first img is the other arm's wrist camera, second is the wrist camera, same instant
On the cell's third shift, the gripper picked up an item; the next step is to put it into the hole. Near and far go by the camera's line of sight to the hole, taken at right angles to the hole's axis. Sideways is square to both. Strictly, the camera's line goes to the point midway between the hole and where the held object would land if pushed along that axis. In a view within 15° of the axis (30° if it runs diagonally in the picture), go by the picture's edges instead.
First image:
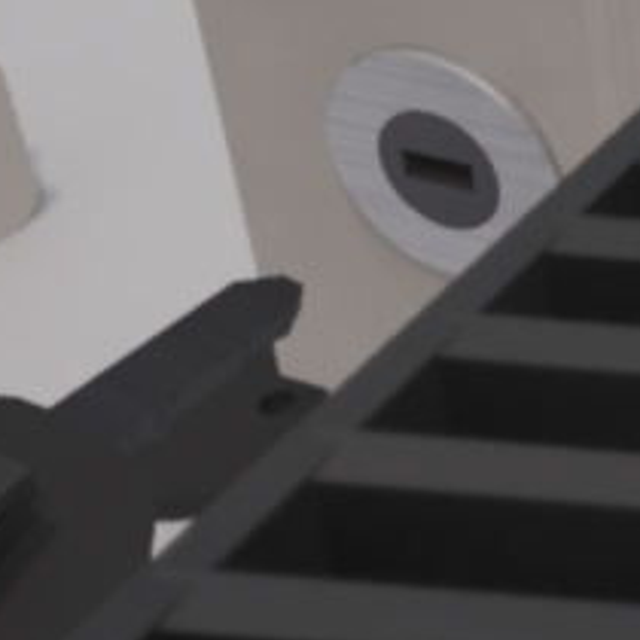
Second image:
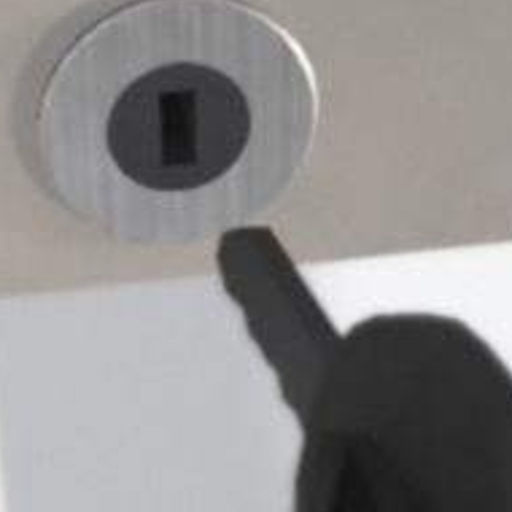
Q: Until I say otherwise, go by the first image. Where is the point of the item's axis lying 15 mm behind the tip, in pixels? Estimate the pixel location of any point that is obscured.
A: x=148, y=395

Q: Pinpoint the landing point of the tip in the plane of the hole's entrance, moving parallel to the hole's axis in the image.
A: x=436, y=155

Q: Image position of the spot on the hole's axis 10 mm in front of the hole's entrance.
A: x=367, y=238

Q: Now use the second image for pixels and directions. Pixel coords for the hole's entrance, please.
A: x=178, y=128

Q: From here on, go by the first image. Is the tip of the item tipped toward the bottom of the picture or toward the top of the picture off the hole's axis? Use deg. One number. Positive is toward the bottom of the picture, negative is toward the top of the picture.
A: 6

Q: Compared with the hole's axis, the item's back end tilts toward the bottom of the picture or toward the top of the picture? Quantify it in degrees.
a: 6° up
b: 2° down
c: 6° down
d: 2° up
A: a

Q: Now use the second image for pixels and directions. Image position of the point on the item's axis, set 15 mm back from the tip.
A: x=301, y=356

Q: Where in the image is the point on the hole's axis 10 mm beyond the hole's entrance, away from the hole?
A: x=194, y=186

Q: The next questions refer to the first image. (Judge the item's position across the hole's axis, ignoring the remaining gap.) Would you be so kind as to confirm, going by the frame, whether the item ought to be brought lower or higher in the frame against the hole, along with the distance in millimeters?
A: Lower, 1.1 mm

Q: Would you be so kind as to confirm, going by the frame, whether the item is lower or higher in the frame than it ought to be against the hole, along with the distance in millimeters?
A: Higher, 1.1 mm

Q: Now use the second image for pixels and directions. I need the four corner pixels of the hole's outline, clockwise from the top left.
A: x=158, y=92, x=194, y=88, x=197, y=163, x=162, y=167

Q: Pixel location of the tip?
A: x=232, y=244

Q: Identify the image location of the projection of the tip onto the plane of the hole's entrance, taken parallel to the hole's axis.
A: x=197, y=127

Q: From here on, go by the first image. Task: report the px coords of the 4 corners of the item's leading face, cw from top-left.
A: x=283, y=274, x=304, y=284, x=300, y=308, x=280, y=297

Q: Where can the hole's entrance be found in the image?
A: x=438, y=170

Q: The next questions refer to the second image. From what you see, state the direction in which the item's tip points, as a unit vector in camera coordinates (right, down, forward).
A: [-0.15, -0.56, 0.81]

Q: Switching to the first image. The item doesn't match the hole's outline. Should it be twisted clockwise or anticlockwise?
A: anticlockwise

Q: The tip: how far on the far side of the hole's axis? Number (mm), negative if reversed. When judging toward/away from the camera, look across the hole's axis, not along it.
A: -1.2

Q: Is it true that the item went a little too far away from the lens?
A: No

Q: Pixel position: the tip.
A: x=292, y=291

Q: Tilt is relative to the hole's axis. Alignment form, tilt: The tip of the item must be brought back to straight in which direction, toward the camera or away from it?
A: The tip must be brought back 6° toward the camera.

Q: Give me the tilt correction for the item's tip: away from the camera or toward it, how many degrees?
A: Toward the camera, 6°
